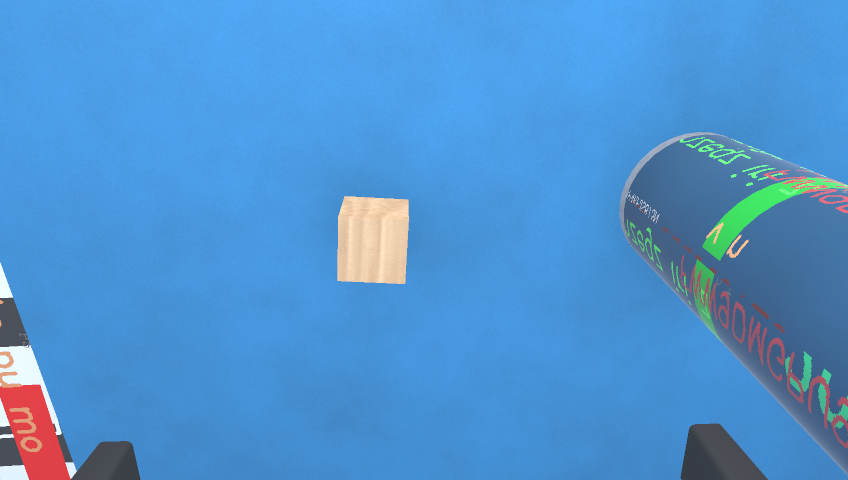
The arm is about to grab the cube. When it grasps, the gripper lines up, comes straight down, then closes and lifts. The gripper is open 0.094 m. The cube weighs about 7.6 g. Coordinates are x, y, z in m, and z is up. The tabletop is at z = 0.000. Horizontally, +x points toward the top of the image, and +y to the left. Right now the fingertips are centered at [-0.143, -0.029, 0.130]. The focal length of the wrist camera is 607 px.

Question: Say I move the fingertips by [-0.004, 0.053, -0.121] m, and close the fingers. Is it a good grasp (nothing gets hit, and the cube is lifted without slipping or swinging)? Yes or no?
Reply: No
